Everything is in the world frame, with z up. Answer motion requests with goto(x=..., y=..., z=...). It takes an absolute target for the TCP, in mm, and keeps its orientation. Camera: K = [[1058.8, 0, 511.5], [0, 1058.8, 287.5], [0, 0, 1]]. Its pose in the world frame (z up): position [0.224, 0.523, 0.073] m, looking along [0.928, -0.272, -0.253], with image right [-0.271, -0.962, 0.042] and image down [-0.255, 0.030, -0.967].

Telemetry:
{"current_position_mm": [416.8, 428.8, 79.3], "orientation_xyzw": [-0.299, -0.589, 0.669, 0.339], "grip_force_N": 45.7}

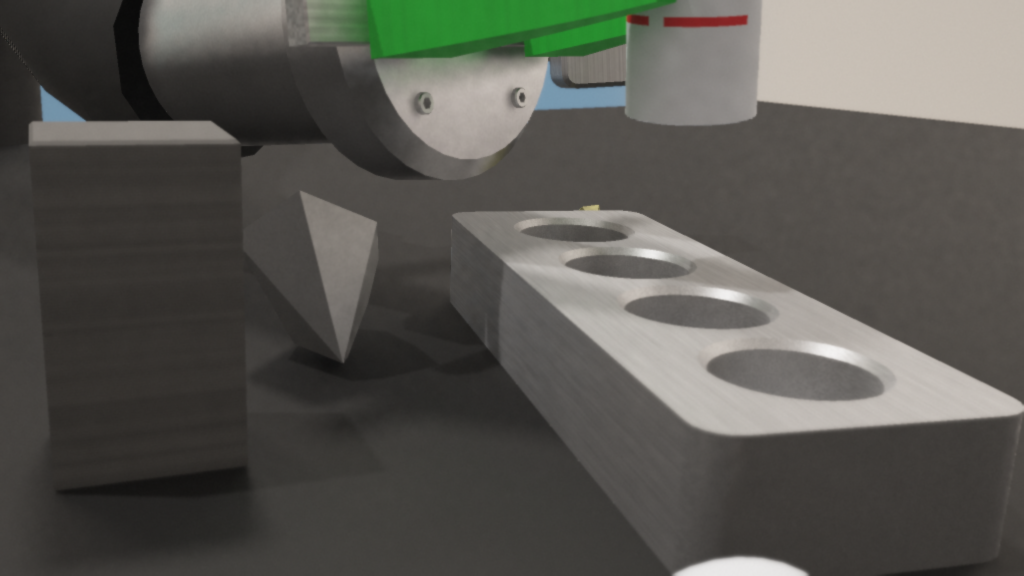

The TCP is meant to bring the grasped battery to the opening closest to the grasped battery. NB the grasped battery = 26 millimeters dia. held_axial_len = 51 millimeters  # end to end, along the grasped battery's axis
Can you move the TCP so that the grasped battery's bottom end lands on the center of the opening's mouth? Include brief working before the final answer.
Now at [416.8, 428.8, 79.3]
Move by [7.9, 8.0, -32.1]
x: 416.8 + 7.9 = 424.7
y: 428.8 + 8.0 = 436.8
z: 79.3 - 32.1 = 47.2
Final answer: goto(x=424.7, y=436.8, z=47.2)
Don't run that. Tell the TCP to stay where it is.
goto(x=416.8, y=428.8, z=79.3)
